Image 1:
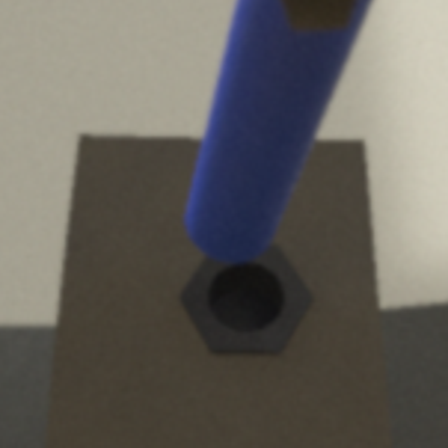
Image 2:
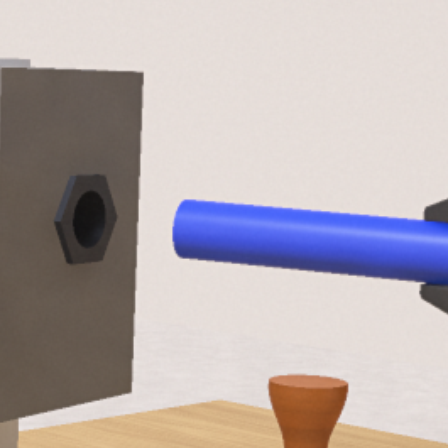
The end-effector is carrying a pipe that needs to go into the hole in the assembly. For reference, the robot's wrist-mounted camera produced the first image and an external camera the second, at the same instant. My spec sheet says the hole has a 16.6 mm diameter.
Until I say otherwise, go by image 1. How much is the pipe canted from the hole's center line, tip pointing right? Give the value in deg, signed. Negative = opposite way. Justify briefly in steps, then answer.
Tip at (230, 221)
50 mm back along its center line: (285, 54)
If it were straight, that would be at (232, 46)
The difference has a component of 52.9 px right
At about 7.4 px/mm, that's 52.9 / 7.4 = 7.1 mm
Its back end leans asin(7.1 / 50) = 8° that way, so its tip points left
So: -8
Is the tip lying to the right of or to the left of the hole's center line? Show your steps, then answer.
Tip at (230, 221), hole at (246, 296)
Gap along the axis ≈ 34.0 mm
Pushed straight in, it lands at (230, 295)
Its miss has a component of 16.0 px left
Scale that way ≈ 4.67 px/mm
Offset = 16.0 / 4.67 = 3.4 mm
So: Left
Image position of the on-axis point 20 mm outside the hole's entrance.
(247, 256)
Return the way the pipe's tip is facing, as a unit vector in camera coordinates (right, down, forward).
[-0.23, 0.64, 0.74]
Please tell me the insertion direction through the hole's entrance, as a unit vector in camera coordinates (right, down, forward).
[-0.09, 0.66, 0.74]
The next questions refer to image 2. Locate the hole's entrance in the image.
(89, 219)
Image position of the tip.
(184, 228)
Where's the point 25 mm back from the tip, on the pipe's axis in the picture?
(269, 236)
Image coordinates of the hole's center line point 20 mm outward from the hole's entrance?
(148, 224)
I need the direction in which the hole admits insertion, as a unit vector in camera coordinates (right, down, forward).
[-0.85, -0.07, 0.52]
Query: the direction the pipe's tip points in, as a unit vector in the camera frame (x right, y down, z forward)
[-0.91, -0.08, 0.40]
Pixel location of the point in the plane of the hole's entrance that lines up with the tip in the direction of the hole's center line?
(82, 219)
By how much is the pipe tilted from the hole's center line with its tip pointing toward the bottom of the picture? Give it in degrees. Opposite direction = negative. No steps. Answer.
0
